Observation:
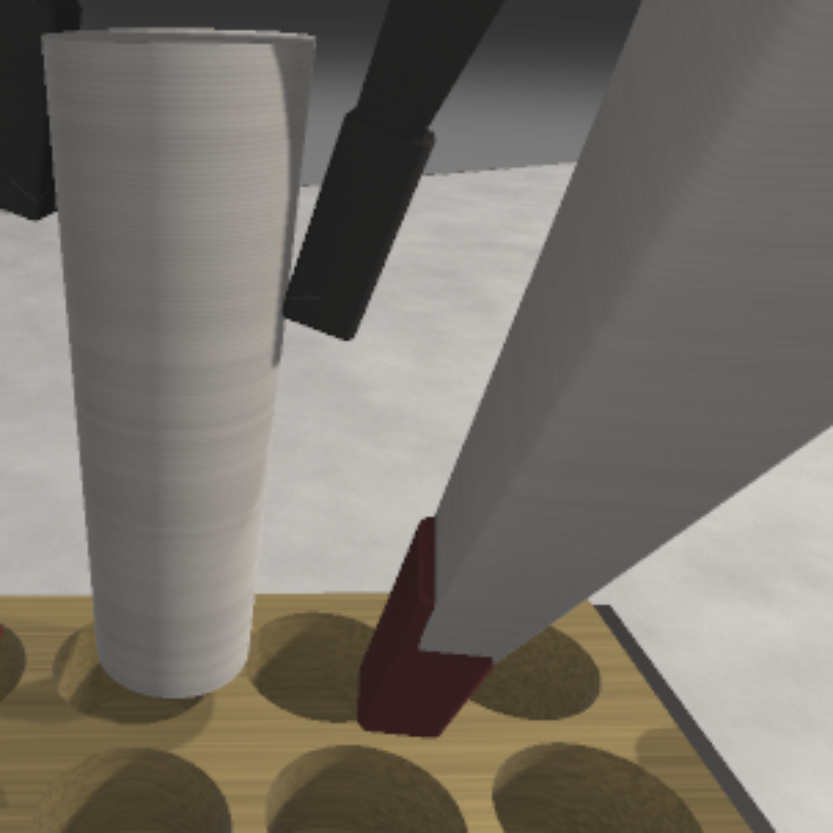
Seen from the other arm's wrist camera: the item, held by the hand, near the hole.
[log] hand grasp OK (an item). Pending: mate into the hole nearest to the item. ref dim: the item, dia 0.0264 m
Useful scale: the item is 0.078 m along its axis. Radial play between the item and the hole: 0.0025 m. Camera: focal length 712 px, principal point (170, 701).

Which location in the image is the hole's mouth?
(134, 664)
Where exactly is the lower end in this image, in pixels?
(172, 644)
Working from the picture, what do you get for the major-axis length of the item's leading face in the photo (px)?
151
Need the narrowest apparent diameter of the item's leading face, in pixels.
99
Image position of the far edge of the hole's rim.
(135, 613)
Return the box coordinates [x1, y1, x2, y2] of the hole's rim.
[52, 613, 216, 724]
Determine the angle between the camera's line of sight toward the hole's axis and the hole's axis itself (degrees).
48
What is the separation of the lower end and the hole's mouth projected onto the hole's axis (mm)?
11
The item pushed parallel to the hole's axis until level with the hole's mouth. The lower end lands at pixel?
(172, 689)
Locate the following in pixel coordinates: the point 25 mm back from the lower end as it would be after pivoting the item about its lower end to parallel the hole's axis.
(174, 517)
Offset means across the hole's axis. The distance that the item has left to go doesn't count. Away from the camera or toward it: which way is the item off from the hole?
toward
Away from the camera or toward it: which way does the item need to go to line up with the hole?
away
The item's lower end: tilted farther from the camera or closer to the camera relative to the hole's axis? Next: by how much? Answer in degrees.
0°
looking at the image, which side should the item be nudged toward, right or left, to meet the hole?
left
